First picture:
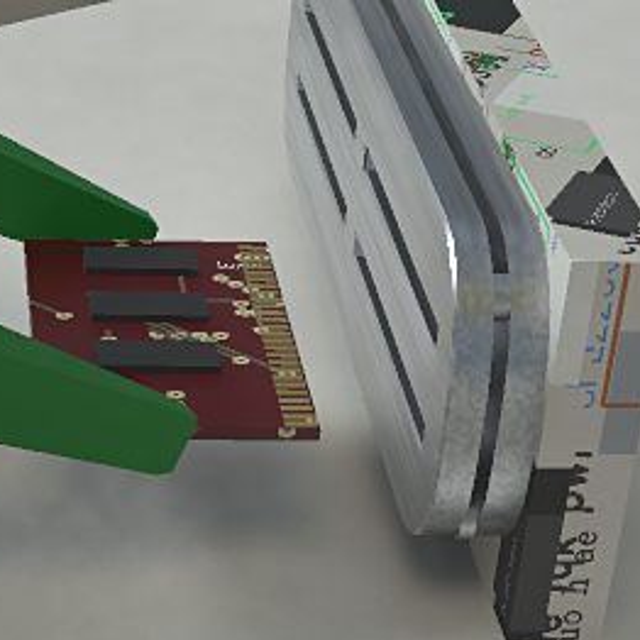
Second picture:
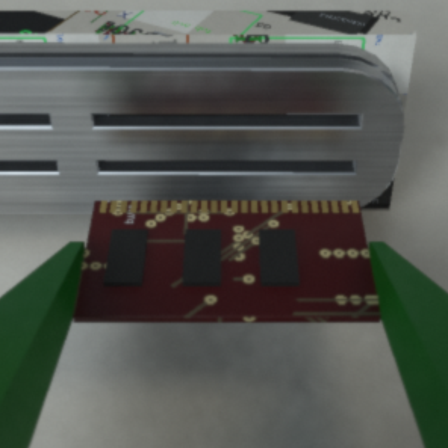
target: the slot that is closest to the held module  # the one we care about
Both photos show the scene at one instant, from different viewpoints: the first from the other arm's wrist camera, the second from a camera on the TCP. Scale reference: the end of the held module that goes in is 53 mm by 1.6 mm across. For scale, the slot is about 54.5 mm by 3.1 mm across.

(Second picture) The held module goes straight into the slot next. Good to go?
Yes. It's lined up and straight, so slide it straight in.
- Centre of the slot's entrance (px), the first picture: [385, 334]
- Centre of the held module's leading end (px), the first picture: [291, 334]
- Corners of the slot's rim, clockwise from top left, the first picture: [355, 234], [424, 425], [420, 450], [353, 256]
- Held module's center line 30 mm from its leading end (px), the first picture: [44, 331]
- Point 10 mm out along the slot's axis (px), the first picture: [303, 333]
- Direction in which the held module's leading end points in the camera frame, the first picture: [1.00, 0.01, 0.02]
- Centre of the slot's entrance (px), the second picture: [226, 167]
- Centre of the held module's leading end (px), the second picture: [226, 202]
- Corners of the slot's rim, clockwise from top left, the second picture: [97, 161], [356, 162], [354, 173], [99, 173]
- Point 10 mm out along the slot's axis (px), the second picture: [226, 197]
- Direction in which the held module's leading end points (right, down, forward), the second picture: [0.00, -0.61, 0.79]
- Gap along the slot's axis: 11.4 mm
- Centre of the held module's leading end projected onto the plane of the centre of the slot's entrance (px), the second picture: [227, 168]
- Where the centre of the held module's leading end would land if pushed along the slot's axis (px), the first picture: [385, 336]
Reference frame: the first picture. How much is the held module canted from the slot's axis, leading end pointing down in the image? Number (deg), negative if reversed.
0
